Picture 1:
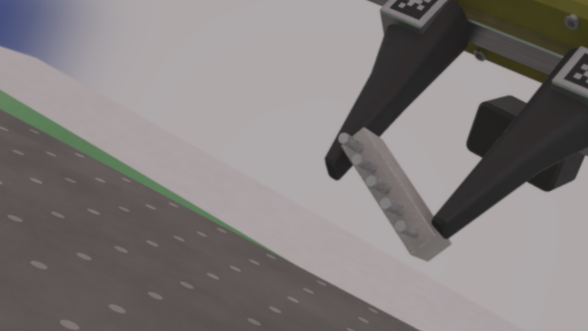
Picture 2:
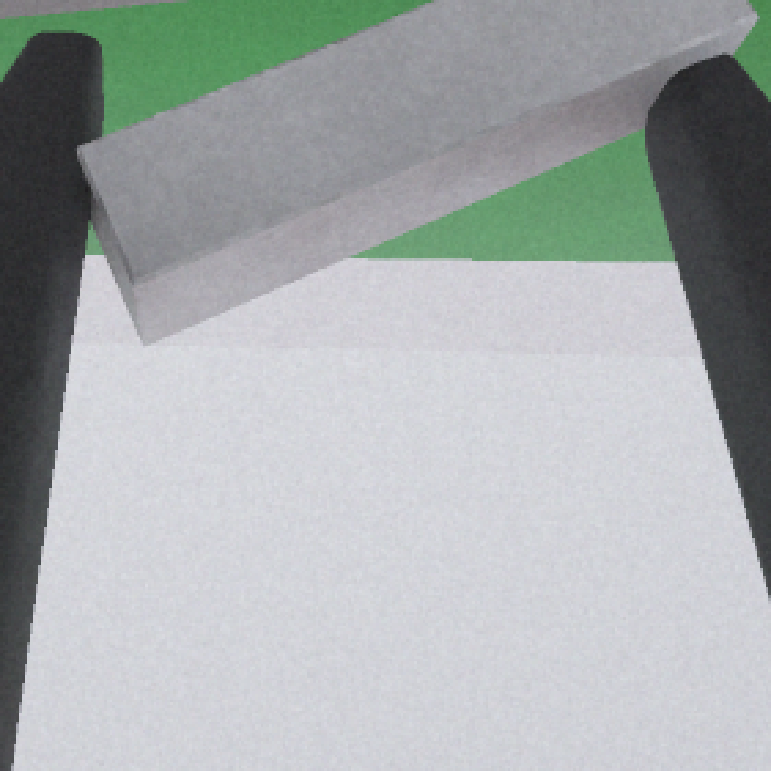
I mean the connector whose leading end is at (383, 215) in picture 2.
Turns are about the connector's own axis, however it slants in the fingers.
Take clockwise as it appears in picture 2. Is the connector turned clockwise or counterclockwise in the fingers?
Counterclockwise
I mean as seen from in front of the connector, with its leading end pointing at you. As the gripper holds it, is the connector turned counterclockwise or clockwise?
Clockwise
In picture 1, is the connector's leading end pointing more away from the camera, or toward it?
Toward
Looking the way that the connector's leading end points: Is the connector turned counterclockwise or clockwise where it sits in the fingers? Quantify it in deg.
Counterclockwise, 26°
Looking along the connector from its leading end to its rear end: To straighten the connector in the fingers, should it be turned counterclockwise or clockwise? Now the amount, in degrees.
Counterclockwise, 26°
